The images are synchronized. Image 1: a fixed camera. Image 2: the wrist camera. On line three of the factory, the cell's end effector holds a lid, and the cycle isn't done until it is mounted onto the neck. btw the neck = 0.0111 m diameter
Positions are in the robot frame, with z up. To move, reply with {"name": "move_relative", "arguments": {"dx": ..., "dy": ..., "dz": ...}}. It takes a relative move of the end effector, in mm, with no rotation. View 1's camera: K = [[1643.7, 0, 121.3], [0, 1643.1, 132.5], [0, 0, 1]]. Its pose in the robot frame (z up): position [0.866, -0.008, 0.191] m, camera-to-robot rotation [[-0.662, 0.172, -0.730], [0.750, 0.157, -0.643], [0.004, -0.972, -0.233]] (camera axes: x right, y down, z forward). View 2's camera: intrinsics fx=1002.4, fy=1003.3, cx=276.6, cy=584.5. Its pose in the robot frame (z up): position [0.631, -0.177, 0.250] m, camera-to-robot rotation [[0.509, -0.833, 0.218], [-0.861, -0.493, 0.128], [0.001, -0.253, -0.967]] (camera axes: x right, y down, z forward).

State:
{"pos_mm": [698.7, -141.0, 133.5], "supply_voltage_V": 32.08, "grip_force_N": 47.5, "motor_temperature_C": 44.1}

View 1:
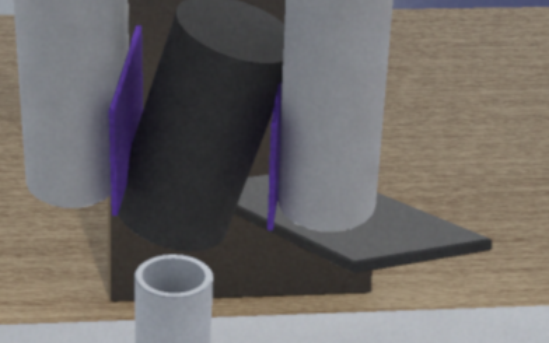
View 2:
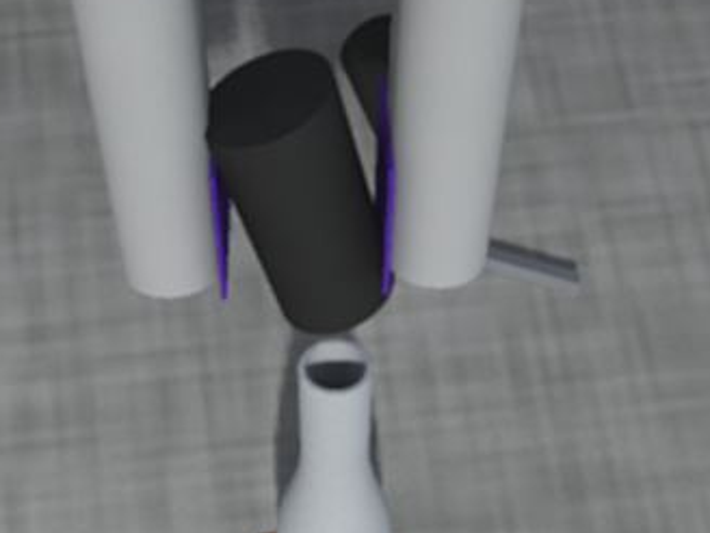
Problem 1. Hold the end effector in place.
{"name": "move_relative", "arguments": {"dx": 0.0, "dy": 0.0, "dz": 0.0}}
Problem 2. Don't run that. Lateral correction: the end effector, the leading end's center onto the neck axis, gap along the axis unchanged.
{"name": "move_relative", "arguments": {"dx": -2.7, "dy": -1.3, "dz": 0.8}}
